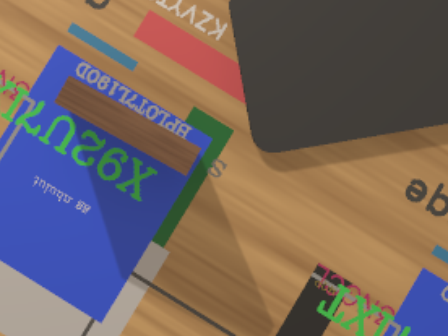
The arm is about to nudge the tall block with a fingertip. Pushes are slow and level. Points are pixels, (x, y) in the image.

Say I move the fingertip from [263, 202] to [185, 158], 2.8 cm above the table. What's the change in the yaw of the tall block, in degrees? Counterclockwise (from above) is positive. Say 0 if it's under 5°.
0
